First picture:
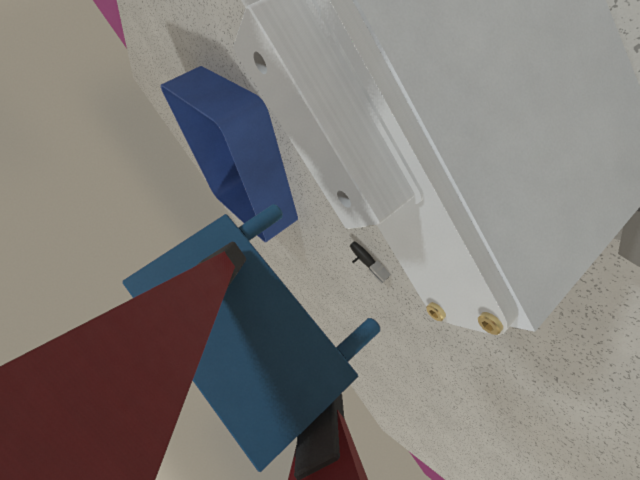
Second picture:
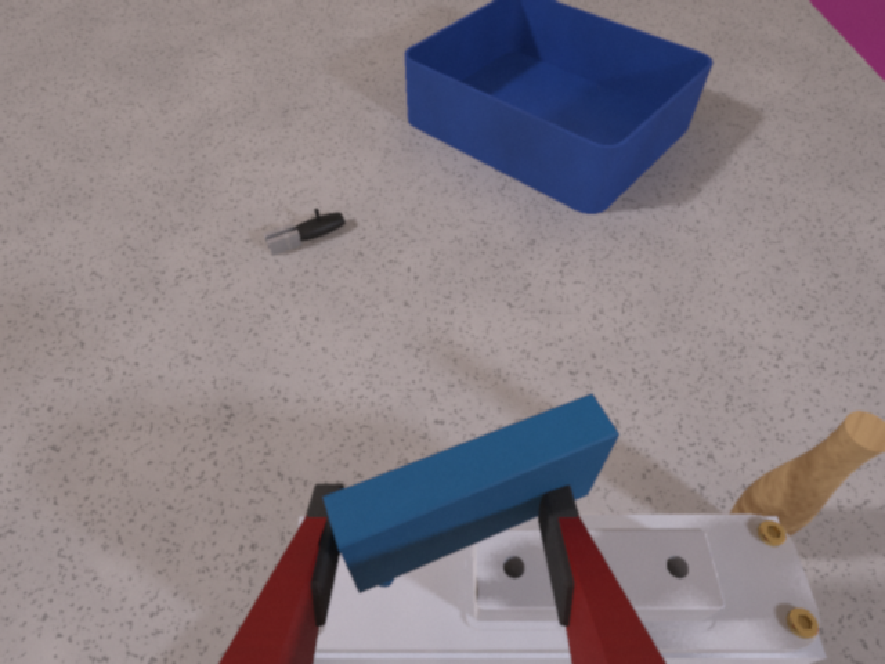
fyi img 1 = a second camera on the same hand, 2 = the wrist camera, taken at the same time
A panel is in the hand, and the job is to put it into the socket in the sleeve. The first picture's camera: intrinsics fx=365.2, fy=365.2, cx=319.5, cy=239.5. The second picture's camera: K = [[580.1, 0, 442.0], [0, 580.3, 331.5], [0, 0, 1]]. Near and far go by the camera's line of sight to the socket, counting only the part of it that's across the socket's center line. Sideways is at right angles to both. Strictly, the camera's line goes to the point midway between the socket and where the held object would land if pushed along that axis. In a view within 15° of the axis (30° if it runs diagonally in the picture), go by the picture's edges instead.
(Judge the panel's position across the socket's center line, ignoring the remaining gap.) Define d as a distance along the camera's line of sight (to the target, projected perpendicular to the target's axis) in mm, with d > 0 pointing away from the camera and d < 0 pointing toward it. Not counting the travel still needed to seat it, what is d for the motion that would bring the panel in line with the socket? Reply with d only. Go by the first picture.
-5.1

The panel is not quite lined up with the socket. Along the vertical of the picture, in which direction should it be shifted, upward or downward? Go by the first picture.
Upward

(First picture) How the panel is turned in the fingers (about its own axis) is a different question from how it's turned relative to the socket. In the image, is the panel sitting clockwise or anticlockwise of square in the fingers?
anticlockwise

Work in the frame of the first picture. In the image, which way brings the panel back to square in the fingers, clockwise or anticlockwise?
clockwise

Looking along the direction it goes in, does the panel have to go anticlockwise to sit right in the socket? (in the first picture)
No

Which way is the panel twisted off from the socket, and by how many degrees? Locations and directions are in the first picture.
Counterclockwise, 22.7°
